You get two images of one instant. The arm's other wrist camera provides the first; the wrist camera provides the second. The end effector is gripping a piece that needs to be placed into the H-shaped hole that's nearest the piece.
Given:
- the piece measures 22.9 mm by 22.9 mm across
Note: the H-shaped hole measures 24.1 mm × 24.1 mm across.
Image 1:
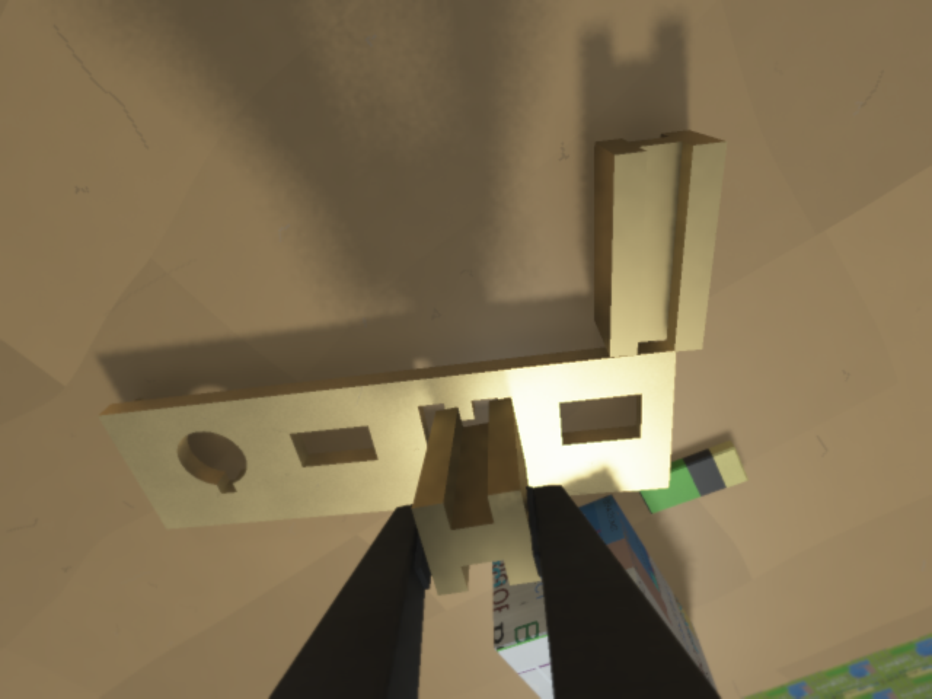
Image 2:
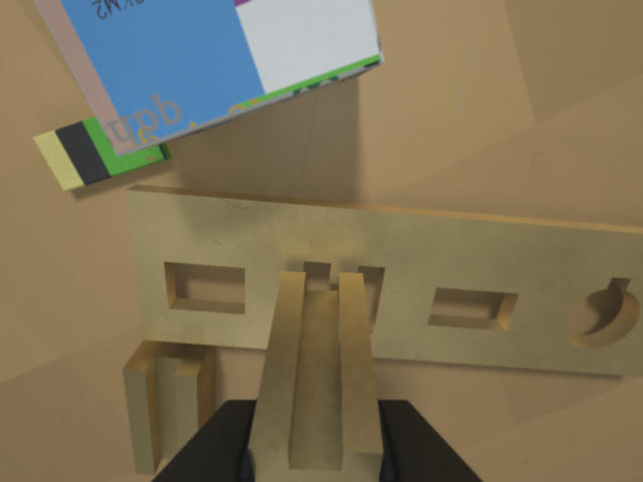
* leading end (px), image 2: [322, 302]
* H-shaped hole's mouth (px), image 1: [463, 434]
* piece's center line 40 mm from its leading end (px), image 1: [478, 519]
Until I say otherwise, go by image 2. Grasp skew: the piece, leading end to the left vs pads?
no
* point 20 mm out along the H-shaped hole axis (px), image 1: [460, 479]
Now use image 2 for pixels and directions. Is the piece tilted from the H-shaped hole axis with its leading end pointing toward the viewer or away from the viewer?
toward
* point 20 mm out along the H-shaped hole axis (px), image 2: [344, 340]
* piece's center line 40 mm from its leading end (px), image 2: [317, 434]
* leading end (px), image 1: [481, 438]
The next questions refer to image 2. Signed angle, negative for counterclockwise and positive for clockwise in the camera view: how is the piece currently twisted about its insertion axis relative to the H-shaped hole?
-5°
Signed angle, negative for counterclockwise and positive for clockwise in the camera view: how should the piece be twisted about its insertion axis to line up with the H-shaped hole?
5°
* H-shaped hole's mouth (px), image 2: [340, 299]
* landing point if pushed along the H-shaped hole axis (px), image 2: [322, 297]
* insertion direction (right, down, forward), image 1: [0.04, -0.50, 0.87]
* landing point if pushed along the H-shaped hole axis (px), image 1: [481, 432]
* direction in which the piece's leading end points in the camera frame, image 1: [0.06, -0.32, 0.94]
